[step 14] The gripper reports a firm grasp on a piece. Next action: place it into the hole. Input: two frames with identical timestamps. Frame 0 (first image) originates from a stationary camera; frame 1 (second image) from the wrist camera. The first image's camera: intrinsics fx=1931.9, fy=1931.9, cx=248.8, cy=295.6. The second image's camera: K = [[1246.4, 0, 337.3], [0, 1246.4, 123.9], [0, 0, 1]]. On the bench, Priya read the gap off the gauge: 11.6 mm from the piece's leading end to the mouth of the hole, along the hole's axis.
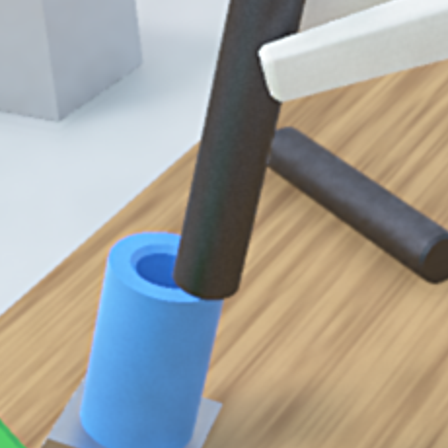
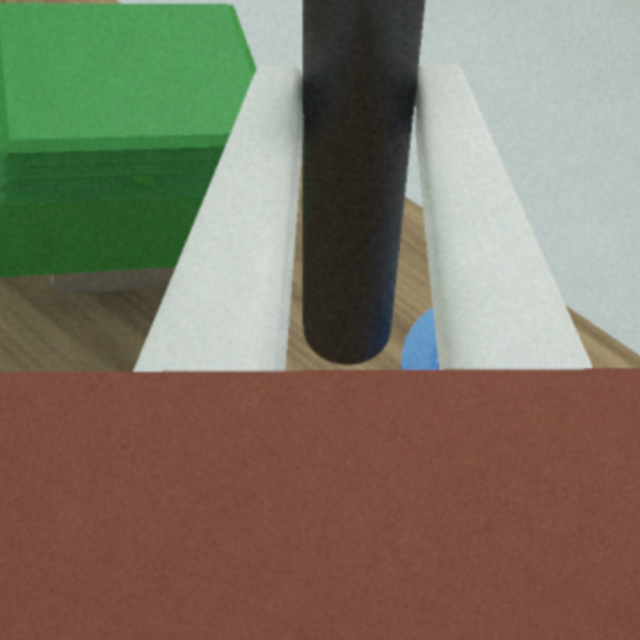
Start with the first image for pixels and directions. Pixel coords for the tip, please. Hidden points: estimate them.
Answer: (205, 284)
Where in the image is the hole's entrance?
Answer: (169, 266)
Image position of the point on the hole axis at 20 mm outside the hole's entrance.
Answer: (184, 191)
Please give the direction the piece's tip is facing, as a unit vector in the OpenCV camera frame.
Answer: [-0.19, 0.81, 0.55]
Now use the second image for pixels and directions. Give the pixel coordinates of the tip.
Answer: (346, 328)
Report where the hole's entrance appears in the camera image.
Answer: (481, 364)
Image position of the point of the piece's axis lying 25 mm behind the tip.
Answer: (351, 242)
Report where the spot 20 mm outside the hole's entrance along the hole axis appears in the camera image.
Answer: (495, 302)
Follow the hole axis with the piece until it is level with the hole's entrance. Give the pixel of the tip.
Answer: (345, 363)
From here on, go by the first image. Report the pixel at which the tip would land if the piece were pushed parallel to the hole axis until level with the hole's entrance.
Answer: (195, 328)
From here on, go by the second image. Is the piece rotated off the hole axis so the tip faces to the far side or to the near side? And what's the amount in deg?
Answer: 0.0°
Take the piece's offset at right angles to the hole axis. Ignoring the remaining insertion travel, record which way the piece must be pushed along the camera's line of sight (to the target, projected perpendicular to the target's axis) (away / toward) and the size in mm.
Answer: Away, 4 mm
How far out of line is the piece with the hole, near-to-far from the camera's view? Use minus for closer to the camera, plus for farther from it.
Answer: -4 mm
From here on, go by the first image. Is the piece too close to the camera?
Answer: Yes.
